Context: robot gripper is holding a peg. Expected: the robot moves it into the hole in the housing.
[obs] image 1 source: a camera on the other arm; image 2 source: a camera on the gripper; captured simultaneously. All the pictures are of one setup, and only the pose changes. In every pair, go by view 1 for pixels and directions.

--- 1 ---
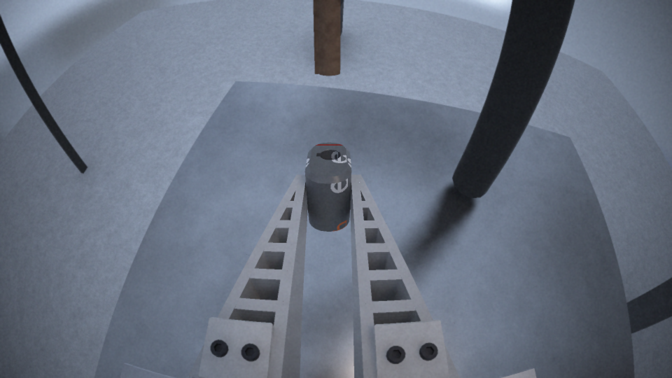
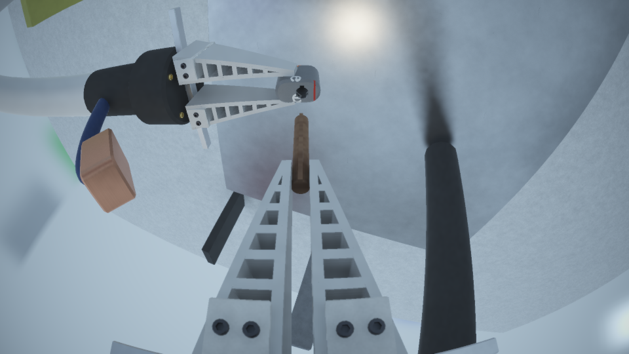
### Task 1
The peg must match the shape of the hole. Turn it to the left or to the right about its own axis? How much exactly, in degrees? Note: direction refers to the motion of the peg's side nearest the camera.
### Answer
0 deg
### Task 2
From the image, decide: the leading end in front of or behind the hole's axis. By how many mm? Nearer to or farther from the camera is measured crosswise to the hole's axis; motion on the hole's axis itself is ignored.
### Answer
0.0 mm
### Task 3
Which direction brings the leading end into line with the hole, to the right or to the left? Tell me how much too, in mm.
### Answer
0.0 mm
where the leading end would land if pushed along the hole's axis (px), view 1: (330, 154)

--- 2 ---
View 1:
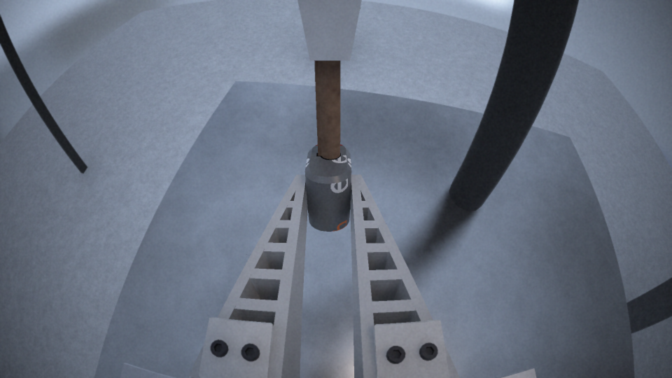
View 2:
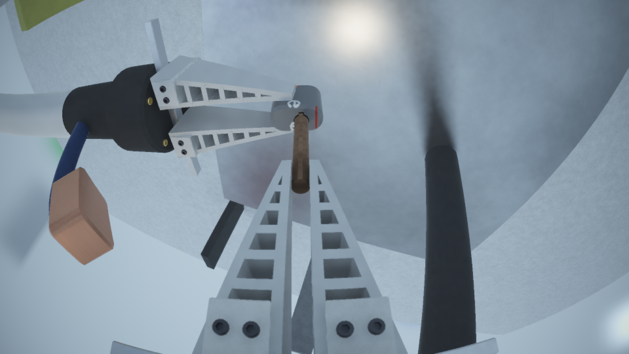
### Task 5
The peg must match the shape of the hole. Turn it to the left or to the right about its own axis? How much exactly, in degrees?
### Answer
0 deg
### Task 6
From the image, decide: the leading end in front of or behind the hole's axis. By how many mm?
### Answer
in front, 0.1 mm
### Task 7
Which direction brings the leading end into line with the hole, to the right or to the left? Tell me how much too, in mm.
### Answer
left, 0.2 mm
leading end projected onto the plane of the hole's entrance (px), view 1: (330, 154)

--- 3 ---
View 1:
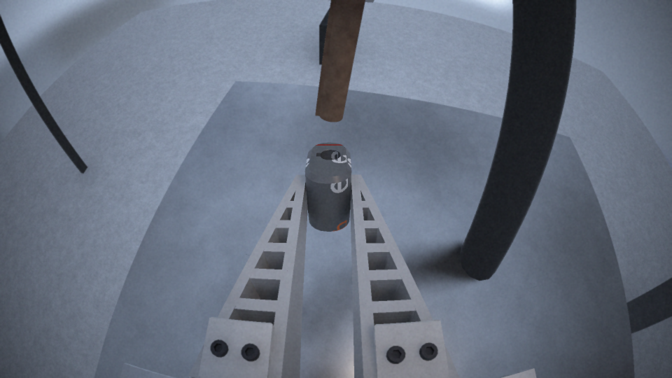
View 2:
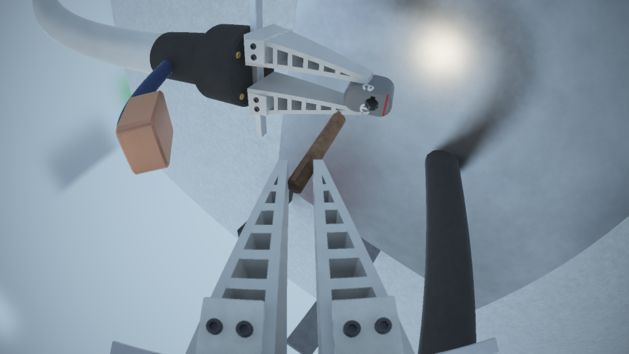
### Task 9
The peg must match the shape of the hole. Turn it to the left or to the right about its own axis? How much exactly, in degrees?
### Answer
left, 1 deg
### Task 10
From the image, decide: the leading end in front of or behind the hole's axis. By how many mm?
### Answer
in front, 15.5 mm
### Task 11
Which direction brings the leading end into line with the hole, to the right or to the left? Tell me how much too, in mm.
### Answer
left, 0.5 mm
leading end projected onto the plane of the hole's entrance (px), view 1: (331, 174)

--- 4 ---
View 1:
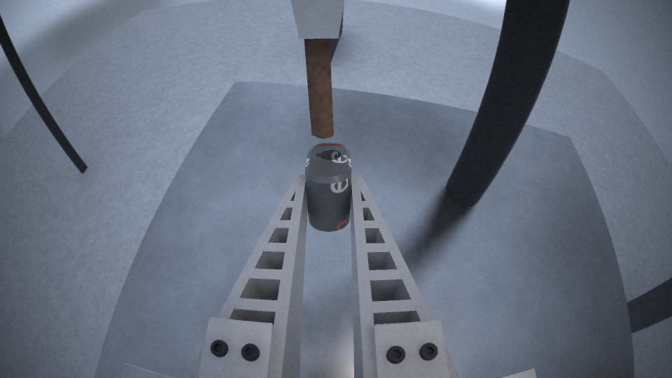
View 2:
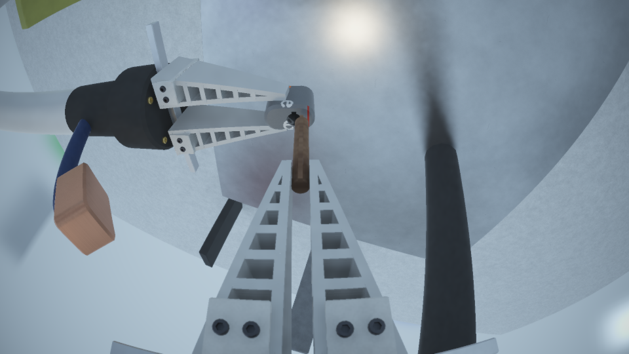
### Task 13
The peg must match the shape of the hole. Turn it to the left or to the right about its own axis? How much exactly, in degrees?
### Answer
0 deg
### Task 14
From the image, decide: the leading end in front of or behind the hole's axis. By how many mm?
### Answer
behind, 4.9 mm
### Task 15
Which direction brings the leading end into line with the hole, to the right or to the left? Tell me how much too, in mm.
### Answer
right, 2.3 mm
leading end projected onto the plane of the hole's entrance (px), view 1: (324, 149)
